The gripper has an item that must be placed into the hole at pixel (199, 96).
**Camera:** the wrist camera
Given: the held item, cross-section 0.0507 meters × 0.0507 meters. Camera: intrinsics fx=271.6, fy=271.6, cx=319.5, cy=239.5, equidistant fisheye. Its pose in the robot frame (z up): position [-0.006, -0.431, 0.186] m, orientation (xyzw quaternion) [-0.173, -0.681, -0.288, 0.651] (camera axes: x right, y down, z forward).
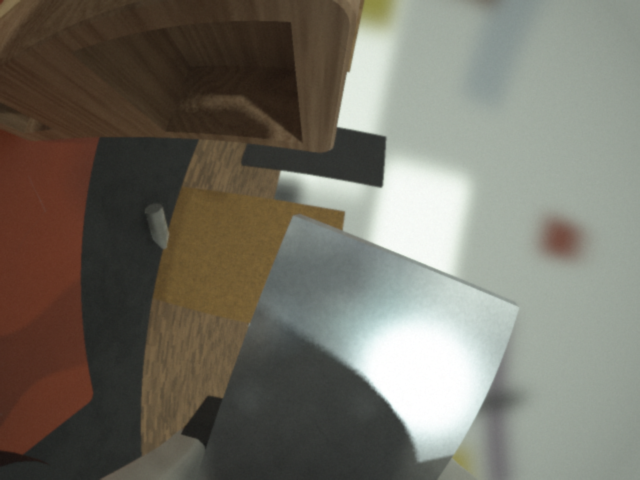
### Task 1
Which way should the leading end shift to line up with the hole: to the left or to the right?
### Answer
Left
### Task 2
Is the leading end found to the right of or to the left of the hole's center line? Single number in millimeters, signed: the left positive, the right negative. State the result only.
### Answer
-57.0
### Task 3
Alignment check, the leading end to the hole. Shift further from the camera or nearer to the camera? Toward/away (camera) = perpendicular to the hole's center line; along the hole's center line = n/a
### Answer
Nearer
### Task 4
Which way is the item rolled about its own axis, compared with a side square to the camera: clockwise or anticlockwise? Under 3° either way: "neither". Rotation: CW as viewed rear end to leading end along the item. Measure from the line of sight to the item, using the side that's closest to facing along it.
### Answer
Clockwise
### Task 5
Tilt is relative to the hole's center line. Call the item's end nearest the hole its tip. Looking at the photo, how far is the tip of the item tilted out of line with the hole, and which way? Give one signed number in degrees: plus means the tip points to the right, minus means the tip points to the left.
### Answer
13°
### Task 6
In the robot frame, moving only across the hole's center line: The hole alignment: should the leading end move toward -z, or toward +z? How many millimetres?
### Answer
-z, 55.6 mm
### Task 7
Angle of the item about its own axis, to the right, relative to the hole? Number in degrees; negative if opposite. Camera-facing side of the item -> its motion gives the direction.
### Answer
-1
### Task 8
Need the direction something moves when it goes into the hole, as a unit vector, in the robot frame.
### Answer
[-0.65, -0.76, 0.00]
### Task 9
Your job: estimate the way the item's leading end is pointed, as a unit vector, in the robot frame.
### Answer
[-0.70, -0.69, 0.21]
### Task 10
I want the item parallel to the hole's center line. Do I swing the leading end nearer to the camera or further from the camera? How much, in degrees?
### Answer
Nearer, 3°
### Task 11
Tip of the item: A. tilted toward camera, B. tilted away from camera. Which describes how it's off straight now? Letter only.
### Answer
B
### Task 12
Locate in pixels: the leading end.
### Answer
(388, 267)
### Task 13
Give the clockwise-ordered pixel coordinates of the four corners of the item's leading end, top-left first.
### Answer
(299, 213), (515, 302), (428, 291), (306, 244)
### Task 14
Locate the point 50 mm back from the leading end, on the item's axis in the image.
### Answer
(321, 426)
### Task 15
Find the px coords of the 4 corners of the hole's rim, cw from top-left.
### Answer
(70, 52), (291, 21), (303, 143), (165, 132)
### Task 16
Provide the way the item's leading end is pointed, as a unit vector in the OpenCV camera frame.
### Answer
[0.37, -0.92, 0.13]
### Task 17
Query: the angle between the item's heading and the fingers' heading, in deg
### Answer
83°
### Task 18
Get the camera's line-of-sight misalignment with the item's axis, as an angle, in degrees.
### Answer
83°
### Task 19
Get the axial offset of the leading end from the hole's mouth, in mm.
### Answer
34.0 mm
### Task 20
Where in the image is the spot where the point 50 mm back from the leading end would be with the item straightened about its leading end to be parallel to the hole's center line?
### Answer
(353, 424)
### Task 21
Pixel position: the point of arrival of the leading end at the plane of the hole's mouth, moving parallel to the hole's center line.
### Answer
(403, 150)
